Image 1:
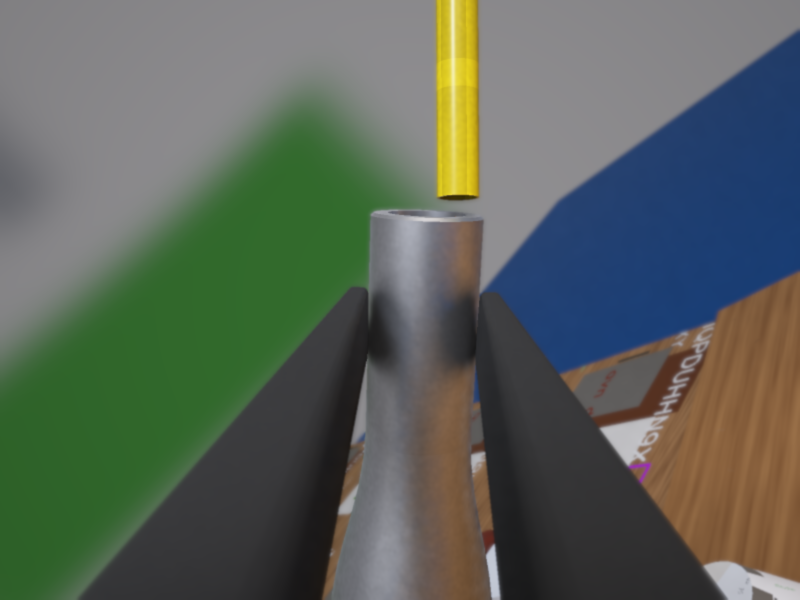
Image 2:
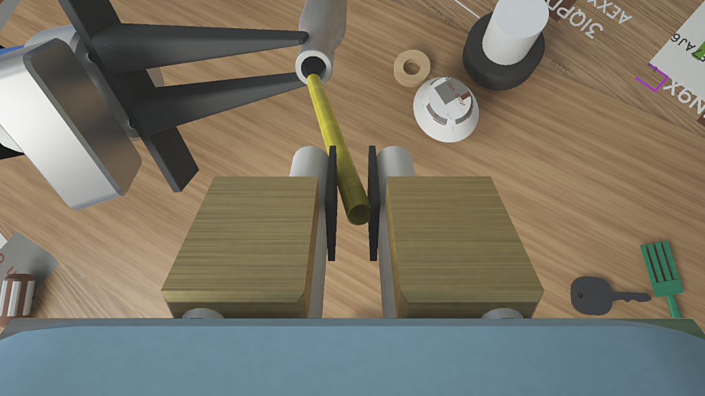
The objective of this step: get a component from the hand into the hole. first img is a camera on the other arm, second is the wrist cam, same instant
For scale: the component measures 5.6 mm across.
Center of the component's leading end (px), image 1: (458, 197)
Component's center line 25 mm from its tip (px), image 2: (321, 102)
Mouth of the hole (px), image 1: (427, 213)
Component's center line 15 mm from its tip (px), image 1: (457, 82)
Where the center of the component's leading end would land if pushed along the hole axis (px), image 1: (457, 215)
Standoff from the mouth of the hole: 2 mm
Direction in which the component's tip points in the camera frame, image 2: [-0.18, -0.54, 0.82]
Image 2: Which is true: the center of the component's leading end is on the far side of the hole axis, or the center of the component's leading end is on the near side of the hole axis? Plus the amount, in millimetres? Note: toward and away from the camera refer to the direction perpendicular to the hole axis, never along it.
4 mm to the far side
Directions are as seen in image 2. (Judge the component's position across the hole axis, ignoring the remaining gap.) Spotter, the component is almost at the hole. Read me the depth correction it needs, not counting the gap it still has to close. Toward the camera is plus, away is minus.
+4 mm
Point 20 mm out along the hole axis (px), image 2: (309, 89)
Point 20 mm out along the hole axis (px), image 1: (433, 55)
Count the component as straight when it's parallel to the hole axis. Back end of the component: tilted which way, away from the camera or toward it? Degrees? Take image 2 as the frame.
Toward the camera, 7.4°
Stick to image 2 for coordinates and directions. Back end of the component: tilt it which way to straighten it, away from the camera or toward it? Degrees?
Away from the camera, 7.4°
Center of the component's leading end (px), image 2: (313, 80)
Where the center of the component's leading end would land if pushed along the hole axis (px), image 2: (314, 78)
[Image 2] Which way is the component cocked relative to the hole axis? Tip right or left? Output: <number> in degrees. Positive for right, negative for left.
-9.1
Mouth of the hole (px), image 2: (313, 68)
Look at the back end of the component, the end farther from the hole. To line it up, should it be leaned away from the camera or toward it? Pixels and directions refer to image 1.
Toward it
